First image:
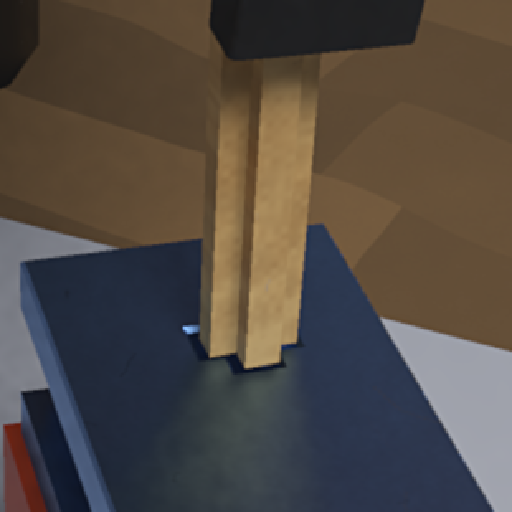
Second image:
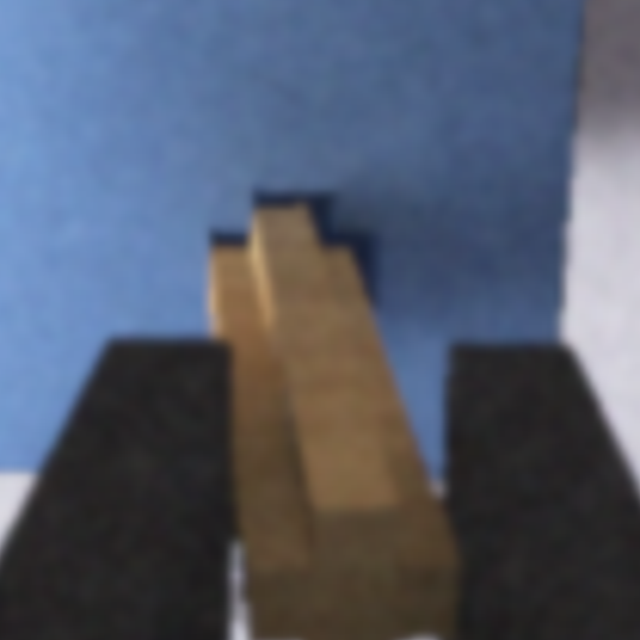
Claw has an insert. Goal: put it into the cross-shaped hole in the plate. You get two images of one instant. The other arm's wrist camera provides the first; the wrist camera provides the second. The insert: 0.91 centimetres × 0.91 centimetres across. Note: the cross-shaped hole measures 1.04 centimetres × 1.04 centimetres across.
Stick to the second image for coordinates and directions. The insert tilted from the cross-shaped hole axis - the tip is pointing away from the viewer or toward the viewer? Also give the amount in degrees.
Away, 2°

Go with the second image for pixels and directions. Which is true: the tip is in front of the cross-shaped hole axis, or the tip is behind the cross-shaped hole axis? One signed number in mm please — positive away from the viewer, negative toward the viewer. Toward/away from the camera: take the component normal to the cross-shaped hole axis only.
0.0
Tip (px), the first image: x=247, y=339
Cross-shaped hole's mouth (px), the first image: x=243, y=337
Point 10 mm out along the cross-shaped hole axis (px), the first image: x=253, y=254
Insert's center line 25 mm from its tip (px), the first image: x=261, y=108
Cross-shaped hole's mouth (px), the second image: x=295, y=272
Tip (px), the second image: x=278, y=275
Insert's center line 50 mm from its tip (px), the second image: x=350, y=587
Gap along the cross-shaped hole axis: 0.5 mm
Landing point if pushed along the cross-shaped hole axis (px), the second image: x=278, y=273
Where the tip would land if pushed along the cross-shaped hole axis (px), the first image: x=247, y=343

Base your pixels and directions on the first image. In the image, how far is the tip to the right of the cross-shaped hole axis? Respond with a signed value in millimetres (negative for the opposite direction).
0.5

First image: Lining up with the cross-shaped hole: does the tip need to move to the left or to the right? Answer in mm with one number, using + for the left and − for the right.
0.5
